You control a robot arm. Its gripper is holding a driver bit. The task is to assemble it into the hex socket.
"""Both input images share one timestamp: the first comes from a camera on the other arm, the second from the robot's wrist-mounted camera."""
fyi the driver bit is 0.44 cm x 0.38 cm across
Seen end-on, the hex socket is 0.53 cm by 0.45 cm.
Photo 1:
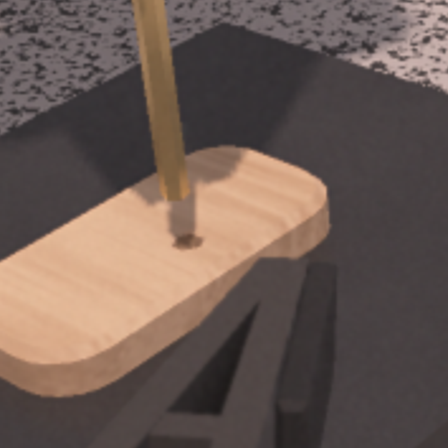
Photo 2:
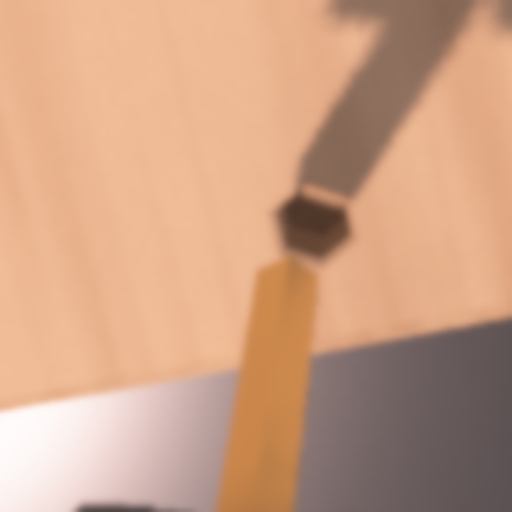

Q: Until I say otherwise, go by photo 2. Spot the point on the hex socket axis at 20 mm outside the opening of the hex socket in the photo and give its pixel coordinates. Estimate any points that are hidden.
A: (301, 339)
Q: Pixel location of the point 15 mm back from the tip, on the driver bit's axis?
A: (271, 397)
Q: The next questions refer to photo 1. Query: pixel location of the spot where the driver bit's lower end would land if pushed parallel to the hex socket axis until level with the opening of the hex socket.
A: (183, 245)
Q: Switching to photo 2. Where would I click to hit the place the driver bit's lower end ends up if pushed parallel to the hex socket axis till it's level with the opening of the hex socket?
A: (293, 237)
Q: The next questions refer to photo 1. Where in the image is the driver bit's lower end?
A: (175, 195)
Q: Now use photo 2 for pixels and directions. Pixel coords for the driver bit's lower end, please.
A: (287, 287)
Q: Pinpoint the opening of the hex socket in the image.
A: (313, 224)
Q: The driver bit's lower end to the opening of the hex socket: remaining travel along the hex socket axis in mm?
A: 9.2 mm
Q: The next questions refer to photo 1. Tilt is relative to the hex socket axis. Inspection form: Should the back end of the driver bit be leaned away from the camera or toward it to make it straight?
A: The back end should be leaned 4° away from the camera.
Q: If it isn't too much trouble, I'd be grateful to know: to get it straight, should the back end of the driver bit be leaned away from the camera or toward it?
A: Away
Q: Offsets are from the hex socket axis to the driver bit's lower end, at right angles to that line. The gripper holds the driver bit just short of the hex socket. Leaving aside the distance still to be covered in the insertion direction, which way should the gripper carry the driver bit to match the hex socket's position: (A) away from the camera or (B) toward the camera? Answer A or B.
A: A
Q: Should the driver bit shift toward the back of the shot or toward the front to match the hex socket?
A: Toward the back
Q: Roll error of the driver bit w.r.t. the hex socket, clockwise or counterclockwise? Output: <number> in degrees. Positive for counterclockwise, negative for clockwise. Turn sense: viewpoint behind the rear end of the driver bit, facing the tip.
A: -16
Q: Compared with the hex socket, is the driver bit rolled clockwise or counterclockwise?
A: clockwise
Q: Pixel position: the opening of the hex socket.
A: (187, 240)
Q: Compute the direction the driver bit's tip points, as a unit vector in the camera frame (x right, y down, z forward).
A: [0.03, 0.79, 0.61]
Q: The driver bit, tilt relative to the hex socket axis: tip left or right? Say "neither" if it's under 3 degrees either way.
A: neither
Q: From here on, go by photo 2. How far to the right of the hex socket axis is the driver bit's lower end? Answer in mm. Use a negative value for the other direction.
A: -1.2
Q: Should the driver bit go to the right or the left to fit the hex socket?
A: It should go to the right.
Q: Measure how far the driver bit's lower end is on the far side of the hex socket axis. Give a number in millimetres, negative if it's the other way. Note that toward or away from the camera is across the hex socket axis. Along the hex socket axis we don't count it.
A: 1.0
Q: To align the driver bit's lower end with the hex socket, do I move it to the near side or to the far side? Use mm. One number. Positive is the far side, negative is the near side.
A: -1.0
